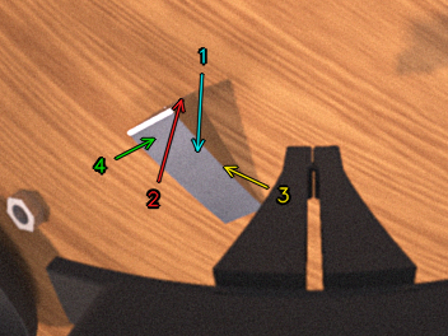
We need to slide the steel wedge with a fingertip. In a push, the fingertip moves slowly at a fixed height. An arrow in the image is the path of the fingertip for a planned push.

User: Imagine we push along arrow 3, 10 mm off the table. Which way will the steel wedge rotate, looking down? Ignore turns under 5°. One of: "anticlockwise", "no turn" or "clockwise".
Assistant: clockwise
